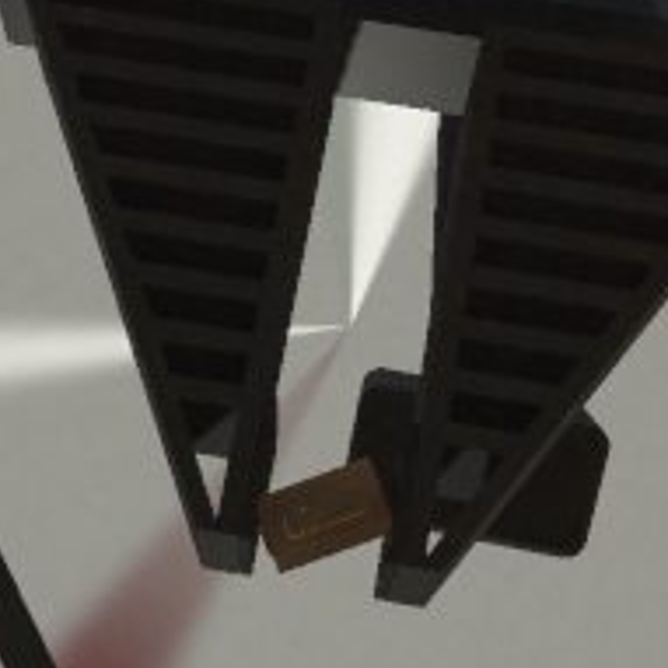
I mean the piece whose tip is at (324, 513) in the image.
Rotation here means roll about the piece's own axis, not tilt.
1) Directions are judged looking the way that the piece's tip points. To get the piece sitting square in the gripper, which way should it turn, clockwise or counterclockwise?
counterclockwise
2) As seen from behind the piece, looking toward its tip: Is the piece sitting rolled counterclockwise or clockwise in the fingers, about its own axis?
clockwise
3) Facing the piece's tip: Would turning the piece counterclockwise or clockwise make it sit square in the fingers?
clockwise
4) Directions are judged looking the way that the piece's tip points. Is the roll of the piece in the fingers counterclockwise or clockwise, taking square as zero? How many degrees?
clockwise, 30.3°
